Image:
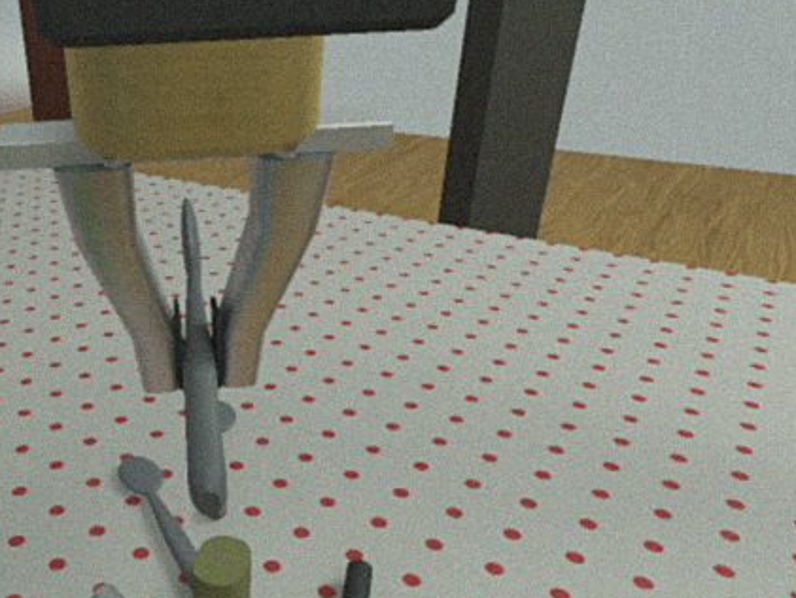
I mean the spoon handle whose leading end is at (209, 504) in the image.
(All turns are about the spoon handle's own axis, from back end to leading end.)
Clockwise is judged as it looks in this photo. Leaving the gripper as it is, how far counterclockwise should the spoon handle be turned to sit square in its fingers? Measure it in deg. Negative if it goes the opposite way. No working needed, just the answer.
-5
